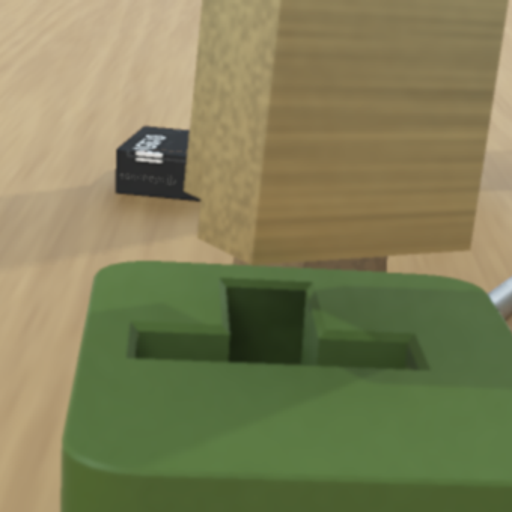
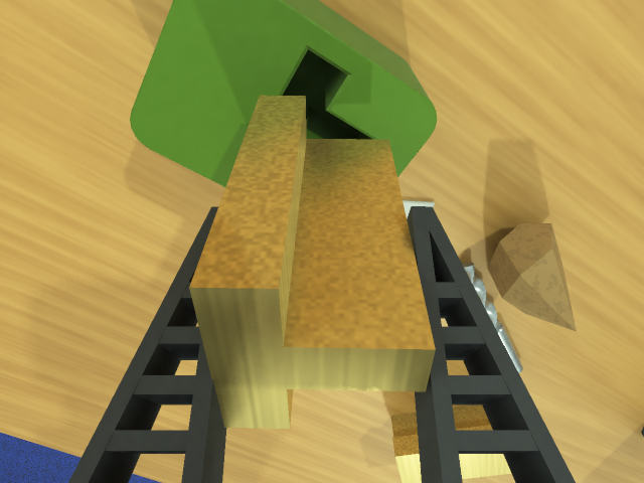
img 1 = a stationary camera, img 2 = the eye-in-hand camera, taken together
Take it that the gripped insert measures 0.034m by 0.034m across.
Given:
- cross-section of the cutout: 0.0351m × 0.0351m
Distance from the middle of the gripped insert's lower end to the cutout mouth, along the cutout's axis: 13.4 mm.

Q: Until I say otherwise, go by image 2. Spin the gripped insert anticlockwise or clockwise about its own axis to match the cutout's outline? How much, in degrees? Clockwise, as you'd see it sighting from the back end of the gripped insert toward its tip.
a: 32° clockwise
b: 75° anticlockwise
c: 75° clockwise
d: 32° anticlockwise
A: a

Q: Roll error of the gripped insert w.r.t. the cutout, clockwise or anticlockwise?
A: Anticlockwise

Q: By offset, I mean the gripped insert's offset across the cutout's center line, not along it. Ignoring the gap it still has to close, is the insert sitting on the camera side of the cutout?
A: No

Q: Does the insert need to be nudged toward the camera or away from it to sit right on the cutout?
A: Toward it

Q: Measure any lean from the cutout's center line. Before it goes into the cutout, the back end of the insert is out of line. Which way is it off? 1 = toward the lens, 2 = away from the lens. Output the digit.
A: 2

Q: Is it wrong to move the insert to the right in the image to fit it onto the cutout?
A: No

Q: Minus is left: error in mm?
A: -1 mm
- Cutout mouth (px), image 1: (272, 318)
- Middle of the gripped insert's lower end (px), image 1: (287, 221)
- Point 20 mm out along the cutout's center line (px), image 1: (282, 170)
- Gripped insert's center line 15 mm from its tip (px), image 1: (300, 106)
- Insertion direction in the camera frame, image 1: [-0.09, 0.94, 0.32]
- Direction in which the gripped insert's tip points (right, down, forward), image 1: [-0.13, 0.94, 0.31]
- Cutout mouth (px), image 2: (328, 135)
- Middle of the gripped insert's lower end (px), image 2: (325, 156)
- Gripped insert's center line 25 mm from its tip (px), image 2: (324, 206)
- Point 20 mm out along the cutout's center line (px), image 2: (329, 164)
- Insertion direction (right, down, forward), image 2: [0.00, -0.58, 0.82]
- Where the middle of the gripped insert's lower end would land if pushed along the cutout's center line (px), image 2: (325, 137)
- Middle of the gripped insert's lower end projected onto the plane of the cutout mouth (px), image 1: (280, 320)

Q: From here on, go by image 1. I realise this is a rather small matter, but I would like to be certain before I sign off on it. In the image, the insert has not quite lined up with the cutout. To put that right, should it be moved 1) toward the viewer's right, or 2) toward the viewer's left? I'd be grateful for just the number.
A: 2

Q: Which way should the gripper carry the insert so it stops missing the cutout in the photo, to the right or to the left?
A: It should carry it to the left.
